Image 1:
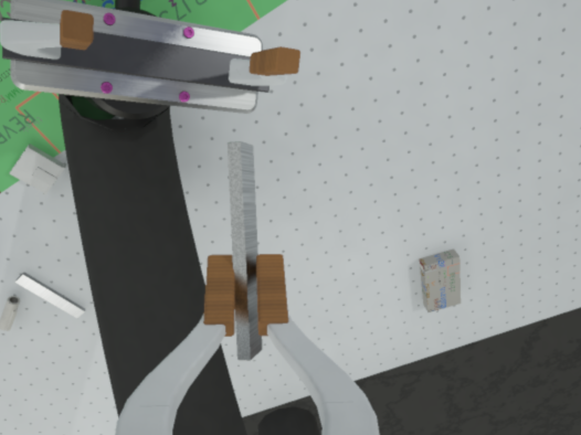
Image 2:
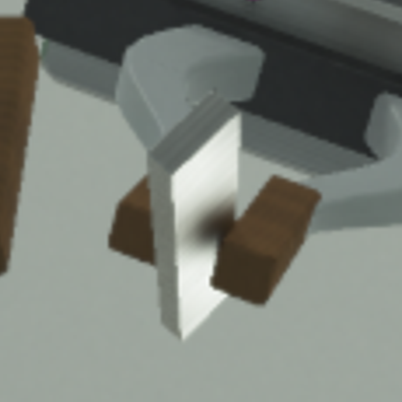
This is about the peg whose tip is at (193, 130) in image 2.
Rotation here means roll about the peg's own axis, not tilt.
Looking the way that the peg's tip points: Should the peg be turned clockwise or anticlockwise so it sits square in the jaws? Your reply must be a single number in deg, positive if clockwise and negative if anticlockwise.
+21
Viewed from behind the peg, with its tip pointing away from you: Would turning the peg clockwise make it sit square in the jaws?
yes
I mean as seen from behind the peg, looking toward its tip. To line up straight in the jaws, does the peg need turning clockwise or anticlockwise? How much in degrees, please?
21° clockwise
